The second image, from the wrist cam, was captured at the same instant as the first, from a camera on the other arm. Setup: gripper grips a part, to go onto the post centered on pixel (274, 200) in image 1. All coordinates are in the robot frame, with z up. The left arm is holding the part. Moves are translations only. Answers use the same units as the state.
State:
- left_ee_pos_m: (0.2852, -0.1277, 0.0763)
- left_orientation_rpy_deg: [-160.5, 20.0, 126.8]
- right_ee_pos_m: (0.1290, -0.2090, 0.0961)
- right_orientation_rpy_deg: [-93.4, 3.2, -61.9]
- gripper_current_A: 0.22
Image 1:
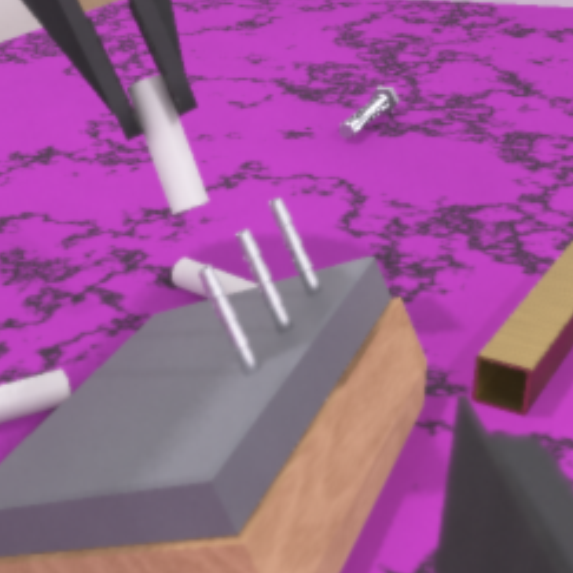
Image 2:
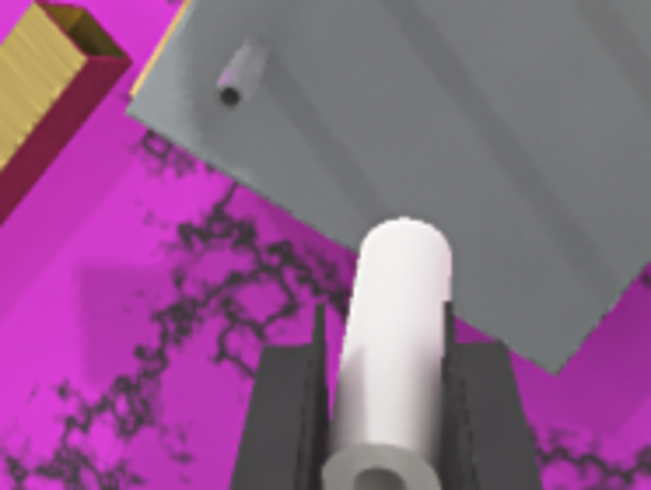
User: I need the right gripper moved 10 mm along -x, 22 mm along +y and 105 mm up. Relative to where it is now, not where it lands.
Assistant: (-0.0100, 0.0220, 0.1050)
